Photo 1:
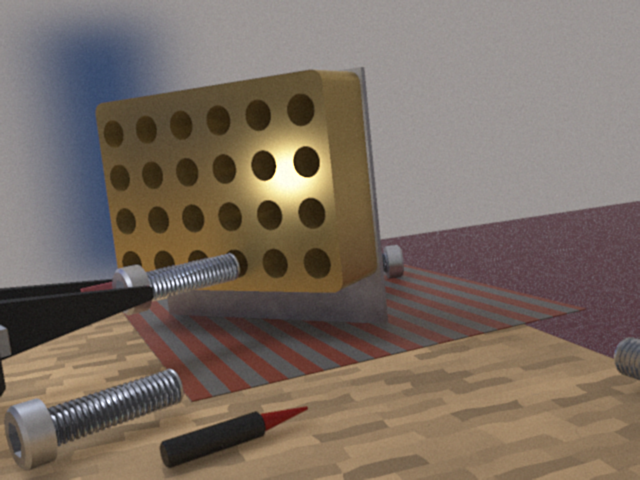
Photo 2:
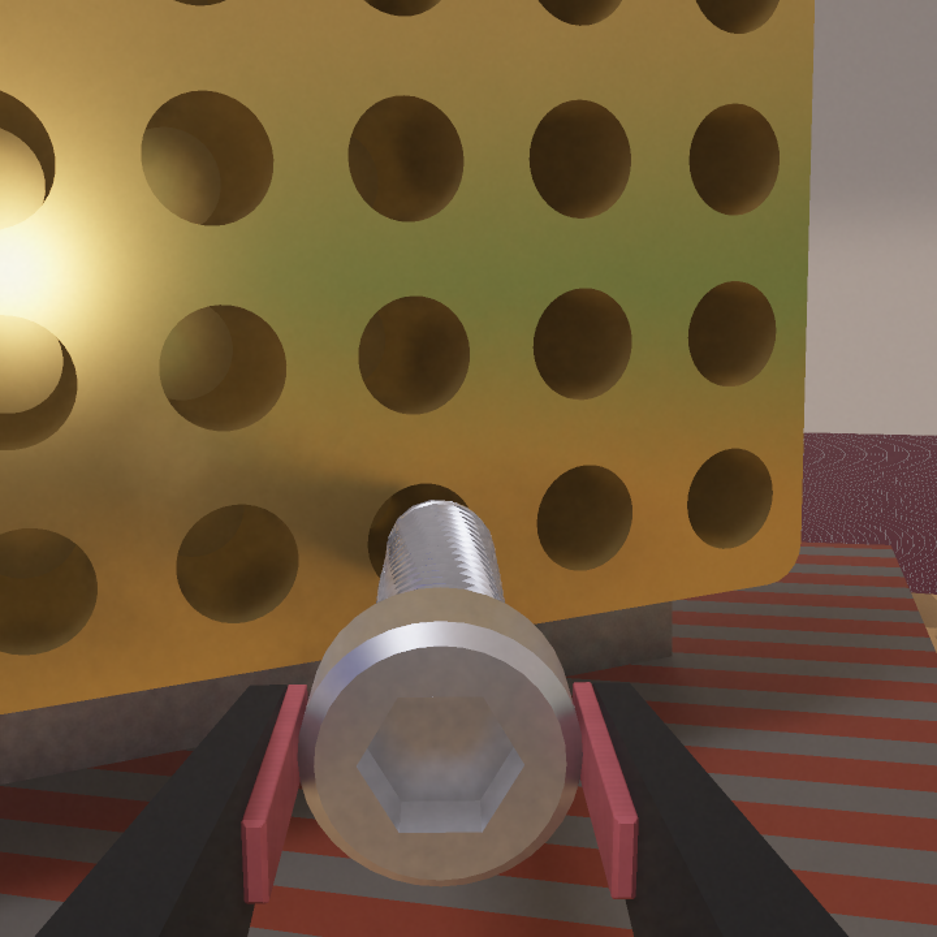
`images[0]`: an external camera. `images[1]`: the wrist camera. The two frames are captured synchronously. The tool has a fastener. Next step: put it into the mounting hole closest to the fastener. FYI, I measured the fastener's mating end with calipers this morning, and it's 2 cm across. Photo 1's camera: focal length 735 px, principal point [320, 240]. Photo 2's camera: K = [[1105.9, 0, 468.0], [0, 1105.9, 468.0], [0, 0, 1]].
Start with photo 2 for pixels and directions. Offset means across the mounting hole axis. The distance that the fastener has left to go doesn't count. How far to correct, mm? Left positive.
1.3 mm

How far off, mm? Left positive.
-1.3 mm

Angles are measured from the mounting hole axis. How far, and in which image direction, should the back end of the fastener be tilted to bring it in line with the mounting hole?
20.9° to the right

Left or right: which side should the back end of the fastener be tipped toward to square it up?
Right

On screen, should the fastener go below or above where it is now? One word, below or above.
above

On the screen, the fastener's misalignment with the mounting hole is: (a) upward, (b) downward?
(b) downward

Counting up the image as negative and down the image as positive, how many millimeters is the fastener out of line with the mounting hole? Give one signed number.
+0.9 mm
